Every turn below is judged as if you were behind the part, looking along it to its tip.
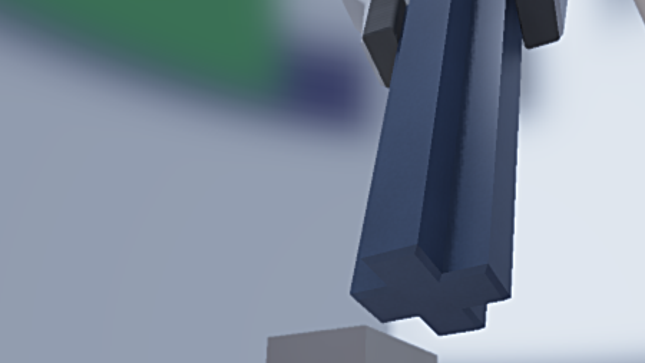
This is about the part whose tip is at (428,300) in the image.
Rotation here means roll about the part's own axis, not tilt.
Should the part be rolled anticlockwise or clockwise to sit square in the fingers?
Anticlockwise
